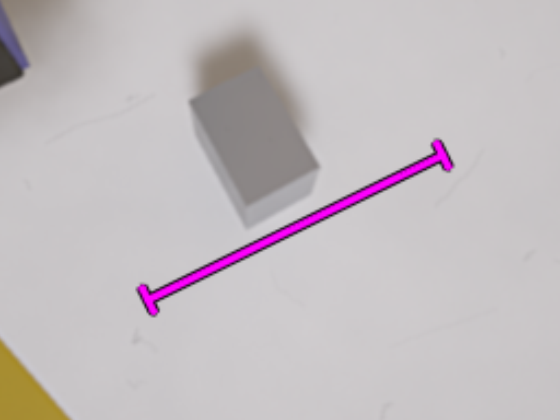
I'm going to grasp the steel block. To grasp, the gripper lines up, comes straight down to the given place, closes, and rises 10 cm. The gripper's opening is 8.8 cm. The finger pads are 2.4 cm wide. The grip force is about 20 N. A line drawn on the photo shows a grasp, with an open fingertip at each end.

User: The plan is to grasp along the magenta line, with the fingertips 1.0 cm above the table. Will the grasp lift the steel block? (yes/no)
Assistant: yes
